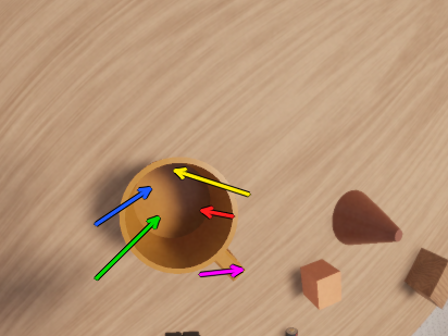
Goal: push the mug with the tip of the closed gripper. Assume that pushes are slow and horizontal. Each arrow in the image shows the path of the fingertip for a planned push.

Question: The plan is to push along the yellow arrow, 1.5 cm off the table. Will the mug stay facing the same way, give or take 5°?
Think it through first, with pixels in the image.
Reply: The push goes from (248, 194) to (175, 170).
In the image, it goes mostly left.
The center of mass is at (180, 211). Projected to the push's height, it's at (178, 207).
The push's line passes above the center of mass.
Pushing left, above the center of mass, turns it counterclockwise.
Answer: No
